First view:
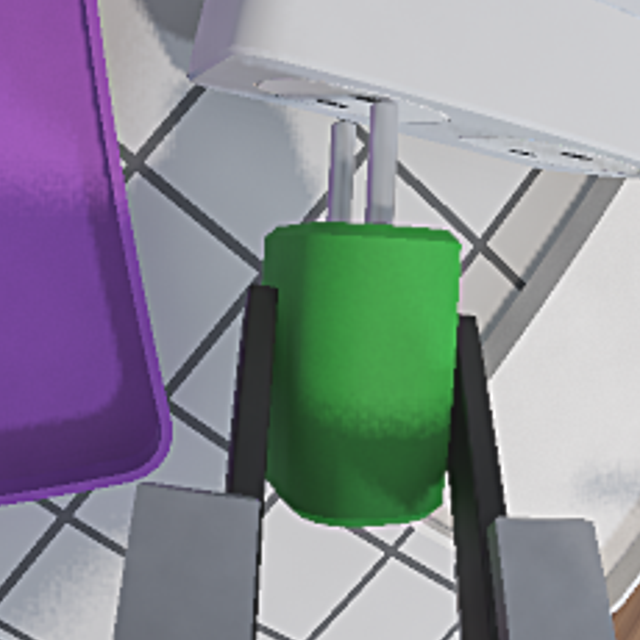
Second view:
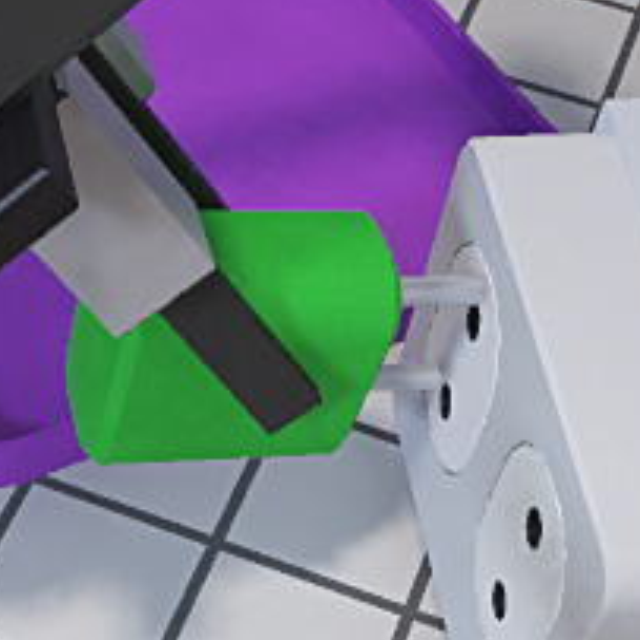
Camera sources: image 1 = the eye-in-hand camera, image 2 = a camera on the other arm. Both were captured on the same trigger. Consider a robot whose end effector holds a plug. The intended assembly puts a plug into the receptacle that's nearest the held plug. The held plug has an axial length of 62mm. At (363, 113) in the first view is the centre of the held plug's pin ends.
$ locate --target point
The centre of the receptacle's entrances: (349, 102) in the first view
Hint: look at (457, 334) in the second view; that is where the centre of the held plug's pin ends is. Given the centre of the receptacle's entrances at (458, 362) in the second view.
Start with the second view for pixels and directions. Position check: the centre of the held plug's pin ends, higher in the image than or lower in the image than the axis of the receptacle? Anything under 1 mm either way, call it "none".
Higher
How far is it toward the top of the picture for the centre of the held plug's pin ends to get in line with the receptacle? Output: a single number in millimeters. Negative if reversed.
-4.5
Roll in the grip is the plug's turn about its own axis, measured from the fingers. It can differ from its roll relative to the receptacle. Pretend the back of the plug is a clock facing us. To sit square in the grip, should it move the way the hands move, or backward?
It should move backward, 9°.
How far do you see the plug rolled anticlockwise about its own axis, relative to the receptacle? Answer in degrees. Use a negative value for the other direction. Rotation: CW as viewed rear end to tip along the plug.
0
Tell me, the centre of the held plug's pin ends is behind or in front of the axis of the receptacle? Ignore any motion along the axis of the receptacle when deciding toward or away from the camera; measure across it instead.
In front
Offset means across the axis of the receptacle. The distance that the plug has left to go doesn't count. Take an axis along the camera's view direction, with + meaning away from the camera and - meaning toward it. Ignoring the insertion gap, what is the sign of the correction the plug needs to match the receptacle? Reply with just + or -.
+
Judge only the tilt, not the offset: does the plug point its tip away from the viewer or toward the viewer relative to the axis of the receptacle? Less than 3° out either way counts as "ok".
Away
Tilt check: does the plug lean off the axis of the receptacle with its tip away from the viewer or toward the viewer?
Away
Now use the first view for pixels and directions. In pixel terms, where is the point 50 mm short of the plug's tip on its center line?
(345, 420)
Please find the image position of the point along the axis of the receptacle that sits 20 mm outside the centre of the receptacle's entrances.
(324, 215)
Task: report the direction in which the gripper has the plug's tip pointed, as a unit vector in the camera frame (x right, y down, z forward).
[0.06, -1.00, 0.08]
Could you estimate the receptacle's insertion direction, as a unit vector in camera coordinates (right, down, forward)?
[0.21, -0.98, -0.03]
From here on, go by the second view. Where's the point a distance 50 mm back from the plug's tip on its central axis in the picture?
(168, 341)
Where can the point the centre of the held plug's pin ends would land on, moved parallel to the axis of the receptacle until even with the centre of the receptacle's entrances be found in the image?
(470, 334)
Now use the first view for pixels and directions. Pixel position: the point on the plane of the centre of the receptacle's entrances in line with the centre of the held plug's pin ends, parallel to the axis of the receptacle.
(365, 101)
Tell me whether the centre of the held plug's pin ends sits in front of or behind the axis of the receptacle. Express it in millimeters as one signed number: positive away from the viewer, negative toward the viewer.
-6.6
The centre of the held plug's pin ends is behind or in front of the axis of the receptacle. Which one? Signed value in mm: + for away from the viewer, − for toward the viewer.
-6.6
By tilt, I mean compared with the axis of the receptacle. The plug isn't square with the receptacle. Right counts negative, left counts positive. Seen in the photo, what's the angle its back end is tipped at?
-9°
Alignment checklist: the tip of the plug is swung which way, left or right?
left
